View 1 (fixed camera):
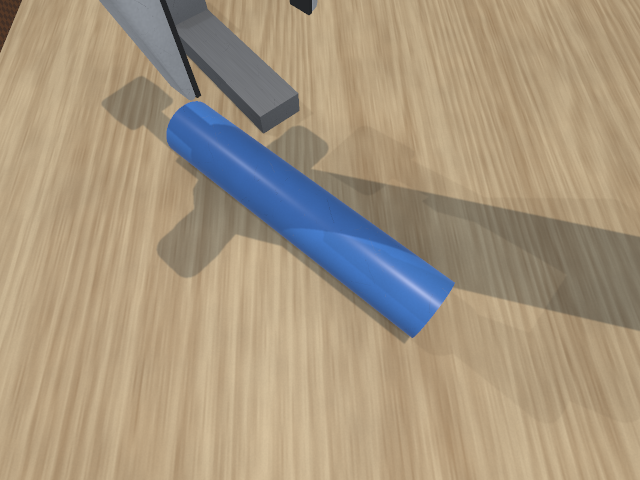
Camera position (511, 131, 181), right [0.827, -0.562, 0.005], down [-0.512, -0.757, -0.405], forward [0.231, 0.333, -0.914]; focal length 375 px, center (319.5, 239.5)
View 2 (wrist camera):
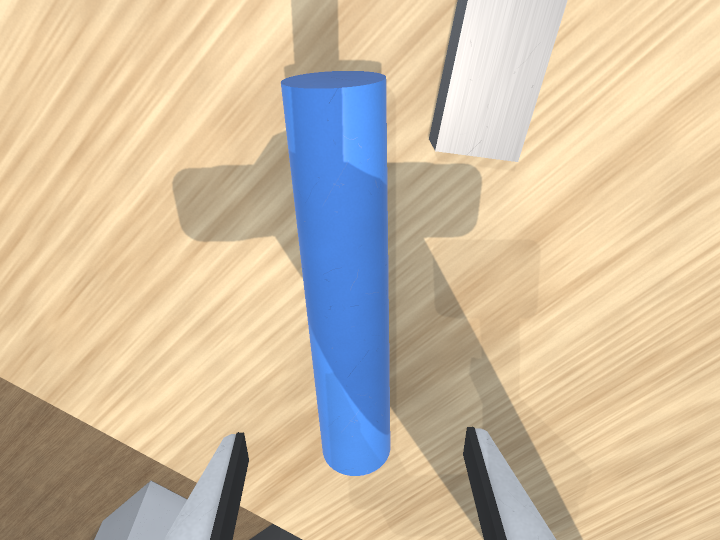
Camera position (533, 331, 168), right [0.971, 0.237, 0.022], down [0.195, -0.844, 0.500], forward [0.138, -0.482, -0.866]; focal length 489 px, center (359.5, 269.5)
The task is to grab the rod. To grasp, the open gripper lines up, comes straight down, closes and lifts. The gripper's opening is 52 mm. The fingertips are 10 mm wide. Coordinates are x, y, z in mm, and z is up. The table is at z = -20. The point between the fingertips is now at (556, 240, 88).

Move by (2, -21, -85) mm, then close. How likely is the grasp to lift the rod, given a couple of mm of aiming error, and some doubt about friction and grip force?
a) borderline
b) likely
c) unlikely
a

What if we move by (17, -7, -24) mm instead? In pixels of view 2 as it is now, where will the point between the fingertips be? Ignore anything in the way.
(404, 402)

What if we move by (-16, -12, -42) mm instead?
(297, 356)

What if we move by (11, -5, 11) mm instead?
(401, 504)

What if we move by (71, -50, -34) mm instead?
(511, 488)

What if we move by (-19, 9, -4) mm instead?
(284, 391)

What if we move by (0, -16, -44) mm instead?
(342, 368)

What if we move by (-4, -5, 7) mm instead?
(335, 478)
